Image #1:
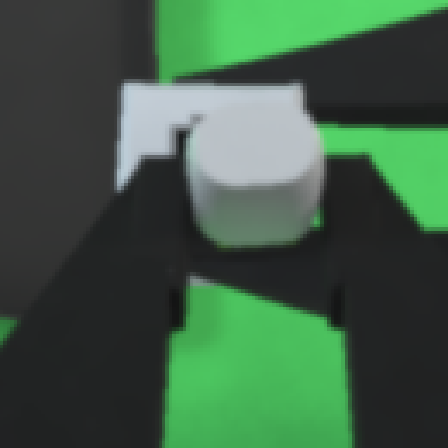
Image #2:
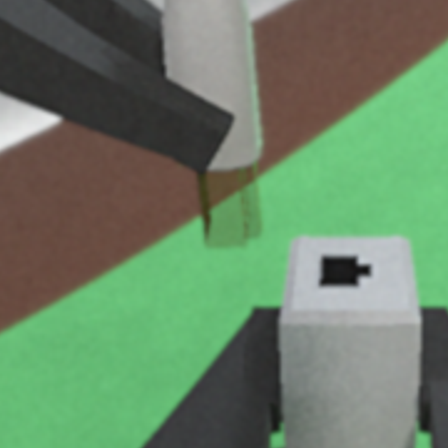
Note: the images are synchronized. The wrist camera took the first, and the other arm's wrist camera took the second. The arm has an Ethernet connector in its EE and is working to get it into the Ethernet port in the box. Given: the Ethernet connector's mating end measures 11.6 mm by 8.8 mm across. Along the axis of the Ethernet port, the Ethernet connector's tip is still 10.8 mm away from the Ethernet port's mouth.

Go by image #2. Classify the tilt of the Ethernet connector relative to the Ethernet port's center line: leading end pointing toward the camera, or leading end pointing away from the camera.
toward

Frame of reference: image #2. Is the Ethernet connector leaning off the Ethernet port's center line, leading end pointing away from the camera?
no

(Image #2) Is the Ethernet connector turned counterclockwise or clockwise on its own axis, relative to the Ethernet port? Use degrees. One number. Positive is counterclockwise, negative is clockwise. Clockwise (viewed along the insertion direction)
4

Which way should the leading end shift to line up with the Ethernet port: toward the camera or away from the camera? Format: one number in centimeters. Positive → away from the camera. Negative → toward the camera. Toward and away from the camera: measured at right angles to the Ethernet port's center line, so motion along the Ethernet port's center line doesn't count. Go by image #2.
0.55

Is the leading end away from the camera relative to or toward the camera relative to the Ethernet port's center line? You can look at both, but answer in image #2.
toward

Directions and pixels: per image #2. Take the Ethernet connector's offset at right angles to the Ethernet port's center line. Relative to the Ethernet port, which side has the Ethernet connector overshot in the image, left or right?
Left

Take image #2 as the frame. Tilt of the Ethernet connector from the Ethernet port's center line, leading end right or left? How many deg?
right, 4°

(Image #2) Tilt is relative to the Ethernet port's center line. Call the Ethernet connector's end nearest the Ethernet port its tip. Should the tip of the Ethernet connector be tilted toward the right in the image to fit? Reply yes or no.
no

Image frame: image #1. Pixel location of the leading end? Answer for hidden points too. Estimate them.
(256, 226)

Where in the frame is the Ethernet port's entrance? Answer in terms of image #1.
(211, 148)

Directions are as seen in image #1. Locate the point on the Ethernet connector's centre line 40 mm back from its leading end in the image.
(255, 153)

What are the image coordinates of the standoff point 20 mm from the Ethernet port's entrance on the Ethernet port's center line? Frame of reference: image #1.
(210, 102)

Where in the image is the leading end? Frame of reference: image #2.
(228, 233)

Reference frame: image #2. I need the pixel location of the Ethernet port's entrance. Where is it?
(339, 271)

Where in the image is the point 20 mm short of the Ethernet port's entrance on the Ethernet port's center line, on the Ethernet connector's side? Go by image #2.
(339, 172)

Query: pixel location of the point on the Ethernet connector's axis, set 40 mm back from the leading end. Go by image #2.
(205, 6)

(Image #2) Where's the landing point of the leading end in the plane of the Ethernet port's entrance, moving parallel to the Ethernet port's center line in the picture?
(231, 287)

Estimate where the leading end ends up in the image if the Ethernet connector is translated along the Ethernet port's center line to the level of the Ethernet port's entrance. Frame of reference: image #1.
(254, 245)
